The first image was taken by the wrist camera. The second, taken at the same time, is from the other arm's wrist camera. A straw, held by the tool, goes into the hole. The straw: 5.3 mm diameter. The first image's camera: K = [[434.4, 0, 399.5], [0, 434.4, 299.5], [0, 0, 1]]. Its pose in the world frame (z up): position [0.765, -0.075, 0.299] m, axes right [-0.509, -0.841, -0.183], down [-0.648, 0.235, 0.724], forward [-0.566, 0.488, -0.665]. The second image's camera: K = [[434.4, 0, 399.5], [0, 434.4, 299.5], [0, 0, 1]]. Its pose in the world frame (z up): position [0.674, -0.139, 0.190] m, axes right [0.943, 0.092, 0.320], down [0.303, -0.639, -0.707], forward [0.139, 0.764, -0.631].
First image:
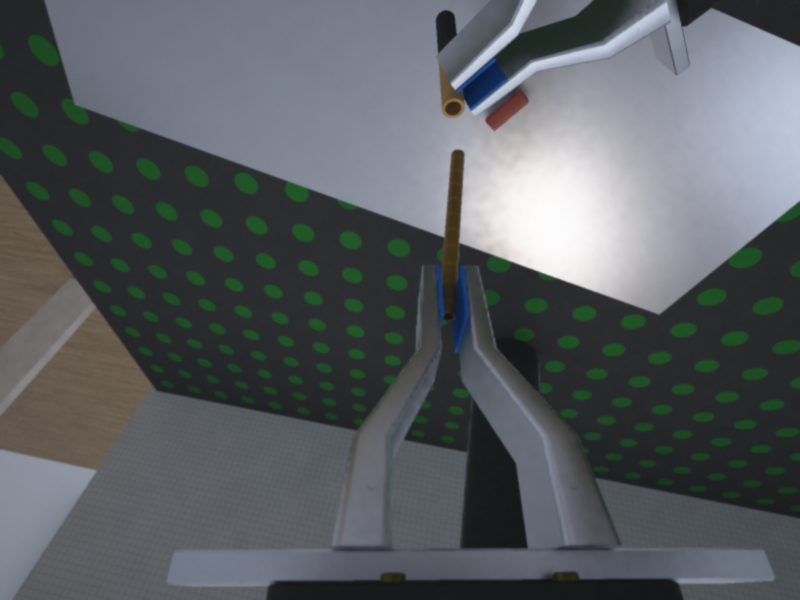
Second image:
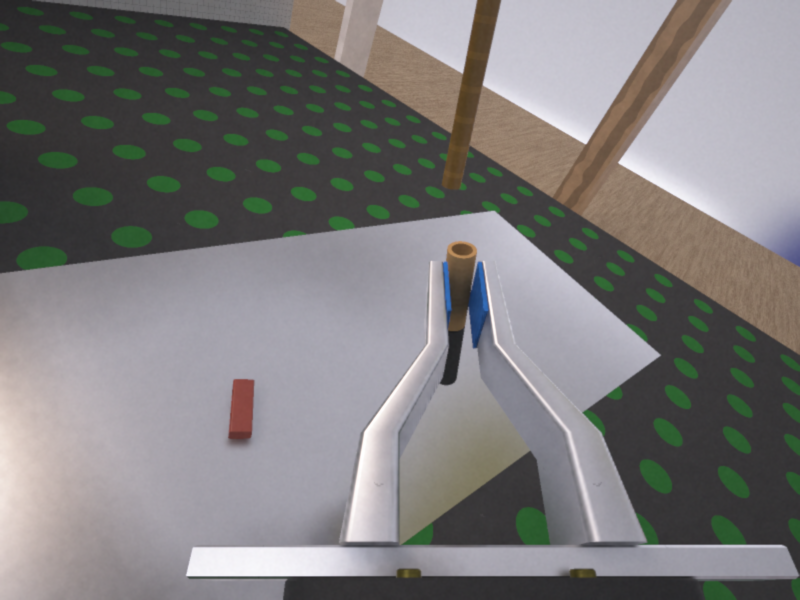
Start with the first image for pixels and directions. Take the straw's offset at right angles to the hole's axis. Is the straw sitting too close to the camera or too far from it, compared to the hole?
Too far

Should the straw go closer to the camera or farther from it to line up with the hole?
Closer

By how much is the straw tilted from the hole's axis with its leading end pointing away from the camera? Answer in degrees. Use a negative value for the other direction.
4

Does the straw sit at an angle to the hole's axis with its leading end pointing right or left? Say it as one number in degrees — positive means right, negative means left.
6

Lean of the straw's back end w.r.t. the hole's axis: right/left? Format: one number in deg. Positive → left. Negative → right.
6

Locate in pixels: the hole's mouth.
(453, 108)

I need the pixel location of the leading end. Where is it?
(457, 154)

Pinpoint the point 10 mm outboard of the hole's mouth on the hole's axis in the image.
(454, 125)

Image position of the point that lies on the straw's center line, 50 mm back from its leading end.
(450, 257)

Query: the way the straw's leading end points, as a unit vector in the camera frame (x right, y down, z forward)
[0.12, -0.85, 0.51]

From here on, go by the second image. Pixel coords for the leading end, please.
(451, 185)

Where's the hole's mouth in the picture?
(462, 249)

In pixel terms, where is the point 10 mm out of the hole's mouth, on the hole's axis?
(465, 221)

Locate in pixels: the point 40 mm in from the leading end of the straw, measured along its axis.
(485, 16)

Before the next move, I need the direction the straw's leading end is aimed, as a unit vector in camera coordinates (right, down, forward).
[-0.12, 0.79, 0.61]

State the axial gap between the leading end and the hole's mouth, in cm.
1.98 cm

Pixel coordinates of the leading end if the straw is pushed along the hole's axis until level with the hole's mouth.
(445, 244)

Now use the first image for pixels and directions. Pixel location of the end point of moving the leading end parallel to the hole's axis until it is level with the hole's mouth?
(454, 120)

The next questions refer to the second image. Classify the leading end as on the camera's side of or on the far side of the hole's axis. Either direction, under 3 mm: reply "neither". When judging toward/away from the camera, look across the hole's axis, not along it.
neither

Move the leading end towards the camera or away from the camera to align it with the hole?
towards

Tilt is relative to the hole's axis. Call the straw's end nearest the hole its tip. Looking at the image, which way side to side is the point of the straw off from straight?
Left

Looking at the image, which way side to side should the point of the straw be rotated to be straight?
Right
